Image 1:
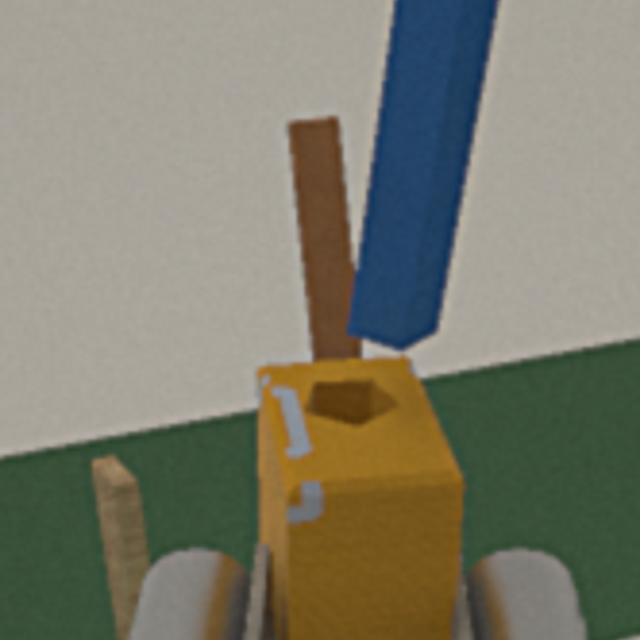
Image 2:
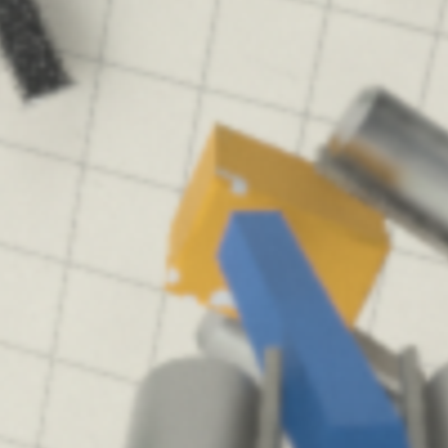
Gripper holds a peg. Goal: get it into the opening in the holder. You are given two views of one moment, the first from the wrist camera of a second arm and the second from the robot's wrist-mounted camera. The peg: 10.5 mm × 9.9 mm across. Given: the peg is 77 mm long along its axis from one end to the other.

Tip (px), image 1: (388, 325)
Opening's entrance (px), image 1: (349, 400)
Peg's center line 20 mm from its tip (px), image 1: (416, 158)
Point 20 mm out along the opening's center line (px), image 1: (352, 234)
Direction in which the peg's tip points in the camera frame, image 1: [-0.13, 0.81, 0.57]
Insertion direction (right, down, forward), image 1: [-0.02, 0.85, 0.52]
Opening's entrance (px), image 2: (258, 262)
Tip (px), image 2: (255, 243)
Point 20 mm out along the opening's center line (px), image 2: (261, 315)
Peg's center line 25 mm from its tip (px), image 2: (281, 298)
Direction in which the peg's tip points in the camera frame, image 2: [-0.17, -0.28, 0.95]
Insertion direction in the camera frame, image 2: [-0.06, -0.34, 0.94]
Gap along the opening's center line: 0.76 cm
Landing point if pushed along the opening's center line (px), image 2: (254, 225)
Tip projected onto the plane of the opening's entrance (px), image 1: (386, 385)
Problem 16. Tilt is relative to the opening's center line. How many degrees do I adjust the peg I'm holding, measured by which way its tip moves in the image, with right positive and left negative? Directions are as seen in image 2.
6°
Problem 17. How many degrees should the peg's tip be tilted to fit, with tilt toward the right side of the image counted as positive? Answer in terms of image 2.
6°
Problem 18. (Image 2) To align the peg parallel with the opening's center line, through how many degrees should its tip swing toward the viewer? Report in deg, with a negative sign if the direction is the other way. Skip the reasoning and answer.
3
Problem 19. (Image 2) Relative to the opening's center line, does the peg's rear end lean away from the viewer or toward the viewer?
Toward
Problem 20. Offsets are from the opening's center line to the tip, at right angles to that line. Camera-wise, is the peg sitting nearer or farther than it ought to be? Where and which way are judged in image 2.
nearer
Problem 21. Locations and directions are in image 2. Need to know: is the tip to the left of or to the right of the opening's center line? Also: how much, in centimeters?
0.03 cm left
